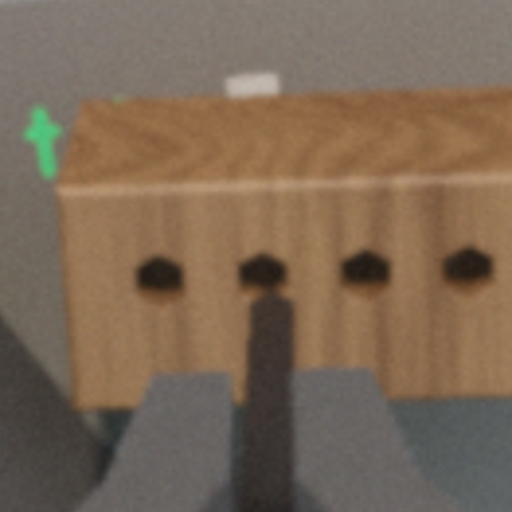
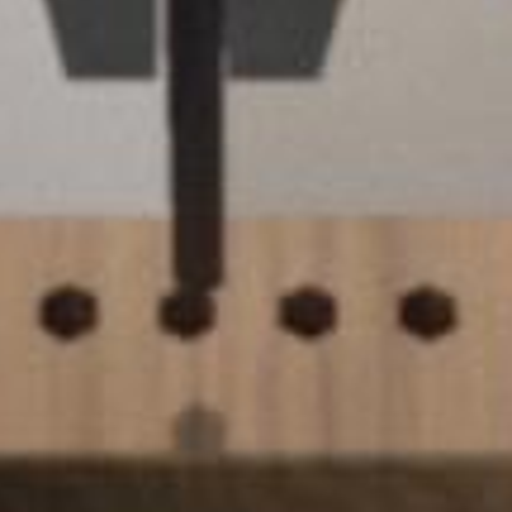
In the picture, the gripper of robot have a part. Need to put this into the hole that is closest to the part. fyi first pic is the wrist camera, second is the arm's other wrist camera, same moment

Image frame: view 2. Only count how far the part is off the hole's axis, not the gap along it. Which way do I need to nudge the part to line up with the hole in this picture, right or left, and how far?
Left, 1 mm
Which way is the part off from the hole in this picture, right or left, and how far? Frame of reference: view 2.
Right, 1 mm
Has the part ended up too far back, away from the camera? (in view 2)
No
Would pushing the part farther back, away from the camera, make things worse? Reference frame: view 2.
No
